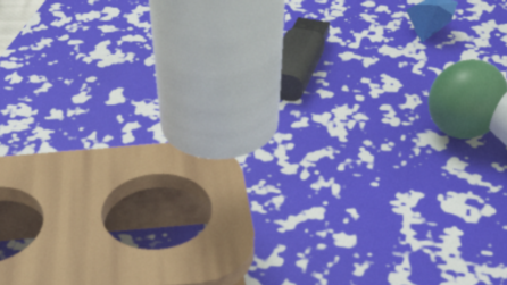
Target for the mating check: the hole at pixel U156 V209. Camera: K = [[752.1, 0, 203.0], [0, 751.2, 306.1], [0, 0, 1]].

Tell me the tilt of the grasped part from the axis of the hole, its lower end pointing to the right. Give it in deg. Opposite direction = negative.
0
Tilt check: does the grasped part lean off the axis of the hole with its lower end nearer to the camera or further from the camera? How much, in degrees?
further, 1°
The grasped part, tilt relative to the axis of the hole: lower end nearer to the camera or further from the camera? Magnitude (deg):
further, 1°
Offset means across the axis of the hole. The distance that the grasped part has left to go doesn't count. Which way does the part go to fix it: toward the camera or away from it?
Toward the camera, 3 mm.
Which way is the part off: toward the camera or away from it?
Away from the camera, 3 mm.
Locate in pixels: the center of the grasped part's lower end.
(219, 122)
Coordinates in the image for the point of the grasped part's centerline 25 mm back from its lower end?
(217, 17)
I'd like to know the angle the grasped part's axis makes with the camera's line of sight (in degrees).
53°
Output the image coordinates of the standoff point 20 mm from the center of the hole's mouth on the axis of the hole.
(149, 142)
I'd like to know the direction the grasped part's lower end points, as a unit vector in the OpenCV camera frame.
[0.03, 0.63, 0.77]
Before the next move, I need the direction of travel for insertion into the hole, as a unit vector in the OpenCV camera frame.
[0.03, 0.64, 0.77]
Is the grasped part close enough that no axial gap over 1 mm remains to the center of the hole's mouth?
no
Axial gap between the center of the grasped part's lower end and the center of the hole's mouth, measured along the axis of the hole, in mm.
22 mm
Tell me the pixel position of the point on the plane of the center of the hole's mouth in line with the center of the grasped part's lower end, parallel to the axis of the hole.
(220, 198)
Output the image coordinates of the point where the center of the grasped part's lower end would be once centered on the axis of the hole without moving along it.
(148, 134)
